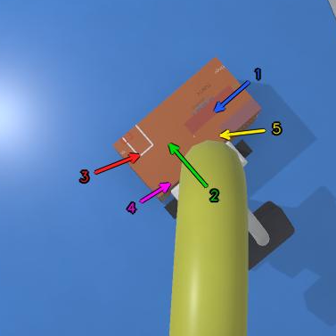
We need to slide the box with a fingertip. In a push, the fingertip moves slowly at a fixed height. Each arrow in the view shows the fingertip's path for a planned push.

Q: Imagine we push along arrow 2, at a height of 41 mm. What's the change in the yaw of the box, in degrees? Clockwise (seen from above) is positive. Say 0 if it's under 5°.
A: 16
